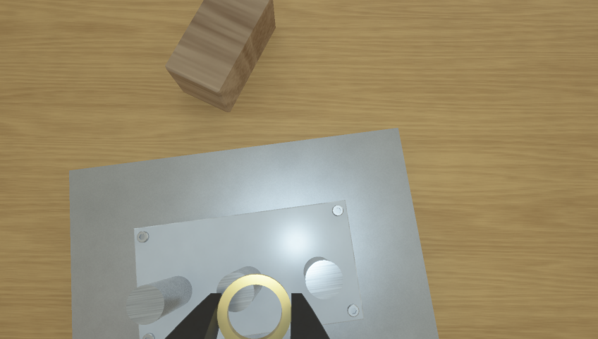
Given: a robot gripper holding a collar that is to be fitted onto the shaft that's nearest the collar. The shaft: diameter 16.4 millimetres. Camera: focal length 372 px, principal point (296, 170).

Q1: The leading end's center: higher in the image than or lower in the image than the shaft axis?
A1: Lower
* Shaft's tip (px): (235, 292)
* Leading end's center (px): (255, 310)
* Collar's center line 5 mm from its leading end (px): (254, 312)
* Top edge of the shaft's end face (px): (235, 272)
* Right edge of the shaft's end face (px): (254, 292)
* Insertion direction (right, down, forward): [0.00, 0.19, 0.98]
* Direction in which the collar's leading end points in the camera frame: [-0.07, 0.18, 0.98]
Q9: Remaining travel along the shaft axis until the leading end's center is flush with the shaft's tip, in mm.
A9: Can't tell exactly when looking along the axis: about 0 to 16 mm. A side view would settle it.
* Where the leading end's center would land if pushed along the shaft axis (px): (257, 306)
